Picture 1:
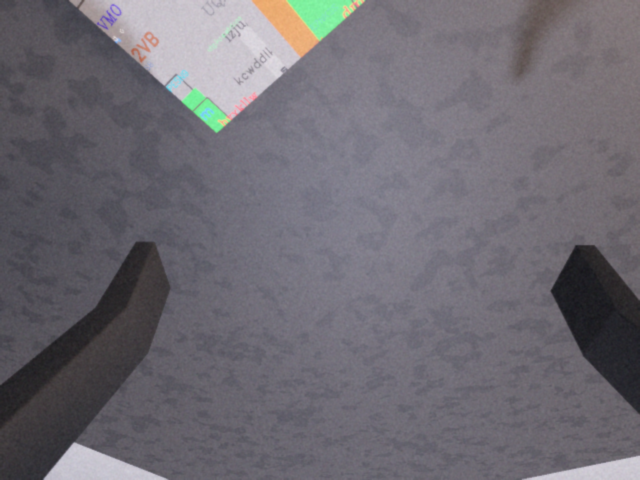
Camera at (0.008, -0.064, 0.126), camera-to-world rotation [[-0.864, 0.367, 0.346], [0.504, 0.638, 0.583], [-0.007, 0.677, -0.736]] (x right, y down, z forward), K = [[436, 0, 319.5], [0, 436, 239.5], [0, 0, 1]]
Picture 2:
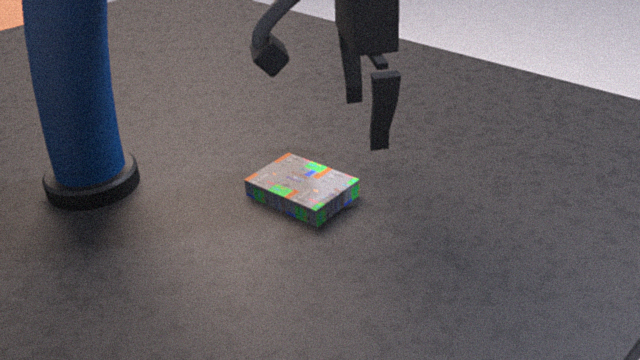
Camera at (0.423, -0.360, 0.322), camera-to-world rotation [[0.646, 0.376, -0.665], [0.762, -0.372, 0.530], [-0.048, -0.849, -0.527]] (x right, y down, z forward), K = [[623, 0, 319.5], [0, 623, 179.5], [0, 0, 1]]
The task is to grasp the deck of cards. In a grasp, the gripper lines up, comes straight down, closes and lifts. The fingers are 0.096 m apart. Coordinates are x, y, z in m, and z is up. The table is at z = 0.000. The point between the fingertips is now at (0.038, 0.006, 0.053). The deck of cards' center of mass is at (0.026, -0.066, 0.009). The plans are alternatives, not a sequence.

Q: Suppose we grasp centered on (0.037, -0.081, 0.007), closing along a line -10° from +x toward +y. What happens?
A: A finger hits the deck of cards on the way in.

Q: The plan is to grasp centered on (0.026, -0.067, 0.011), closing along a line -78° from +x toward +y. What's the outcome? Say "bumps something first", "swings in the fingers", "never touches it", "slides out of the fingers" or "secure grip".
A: secure grip

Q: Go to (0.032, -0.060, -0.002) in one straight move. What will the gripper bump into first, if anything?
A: The deck of cards
